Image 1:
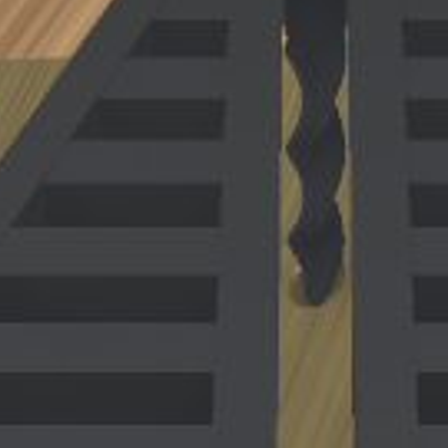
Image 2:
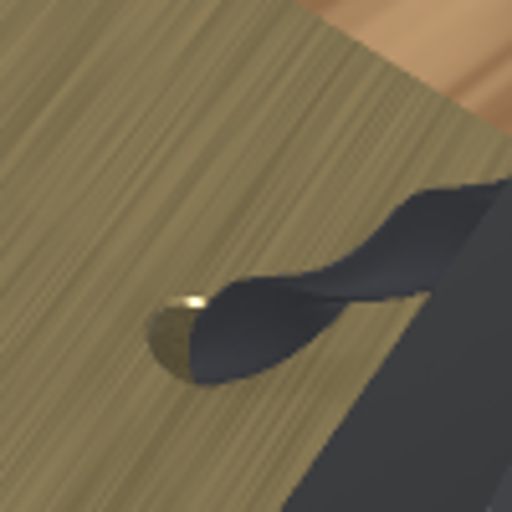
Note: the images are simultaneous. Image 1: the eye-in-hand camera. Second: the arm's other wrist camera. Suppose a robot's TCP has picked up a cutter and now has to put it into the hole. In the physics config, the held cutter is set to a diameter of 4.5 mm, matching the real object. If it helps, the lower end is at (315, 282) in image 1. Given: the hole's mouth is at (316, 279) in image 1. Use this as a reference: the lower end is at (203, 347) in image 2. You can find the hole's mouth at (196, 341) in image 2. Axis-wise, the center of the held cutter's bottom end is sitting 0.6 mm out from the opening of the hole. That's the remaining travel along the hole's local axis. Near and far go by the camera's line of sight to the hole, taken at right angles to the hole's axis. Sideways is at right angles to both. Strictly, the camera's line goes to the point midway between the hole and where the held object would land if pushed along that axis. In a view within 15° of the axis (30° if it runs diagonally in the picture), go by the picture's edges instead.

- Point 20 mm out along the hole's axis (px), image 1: (191, 128)
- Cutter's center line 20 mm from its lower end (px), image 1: (315, 121)
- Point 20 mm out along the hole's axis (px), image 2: (355, 75)
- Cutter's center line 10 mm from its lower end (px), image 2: (365, 270)
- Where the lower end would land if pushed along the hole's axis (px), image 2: (199, 355)
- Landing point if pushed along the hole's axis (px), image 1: (319, 287)
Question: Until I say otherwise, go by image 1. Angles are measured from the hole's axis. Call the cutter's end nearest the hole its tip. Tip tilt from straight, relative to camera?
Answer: 18° away from the camera.
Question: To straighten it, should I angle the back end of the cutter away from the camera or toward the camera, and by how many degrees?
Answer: Away from the camera, 18 degrees
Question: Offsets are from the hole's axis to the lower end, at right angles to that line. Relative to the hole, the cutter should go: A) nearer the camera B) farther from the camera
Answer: B
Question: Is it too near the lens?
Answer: Yes
